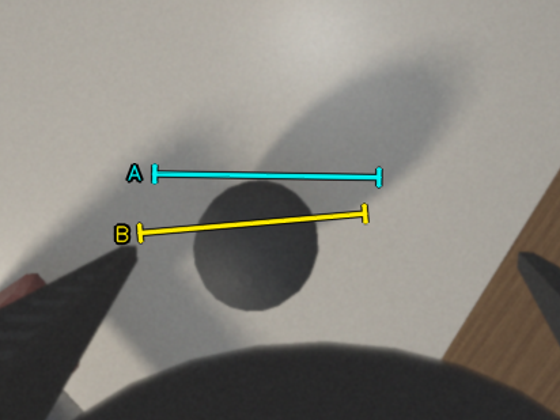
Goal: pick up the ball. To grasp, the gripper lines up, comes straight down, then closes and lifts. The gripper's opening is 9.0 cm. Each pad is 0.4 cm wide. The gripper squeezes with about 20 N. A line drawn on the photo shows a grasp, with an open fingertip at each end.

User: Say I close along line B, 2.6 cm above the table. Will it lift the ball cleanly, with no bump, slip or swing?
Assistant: Yes.
